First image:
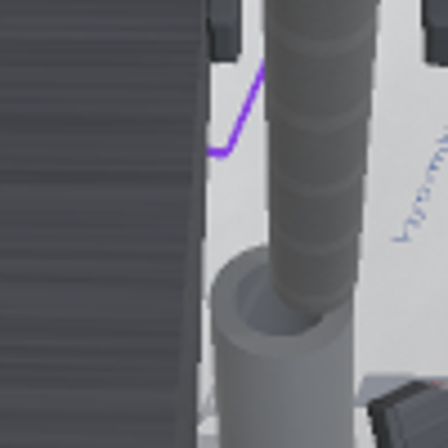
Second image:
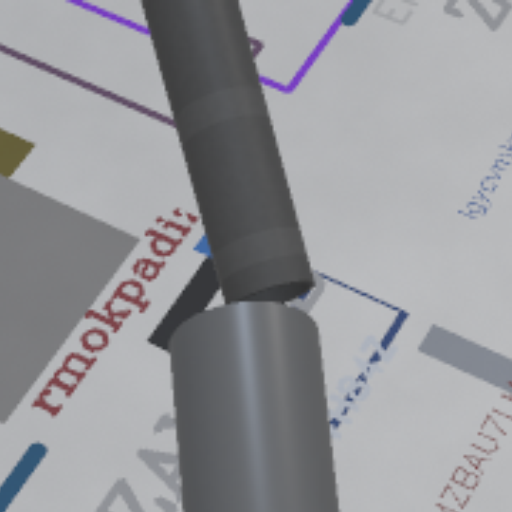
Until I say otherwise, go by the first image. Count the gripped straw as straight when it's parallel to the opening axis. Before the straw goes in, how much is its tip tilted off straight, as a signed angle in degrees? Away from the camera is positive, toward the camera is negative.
+21°
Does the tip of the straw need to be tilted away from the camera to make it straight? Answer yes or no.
no
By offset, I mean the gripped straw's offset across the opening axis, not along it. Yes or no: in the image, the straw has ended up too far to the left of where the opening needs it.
No
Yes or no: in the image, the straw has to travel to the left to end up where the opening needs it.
Yes
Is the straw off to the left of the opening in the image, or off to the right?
It's off to the right.
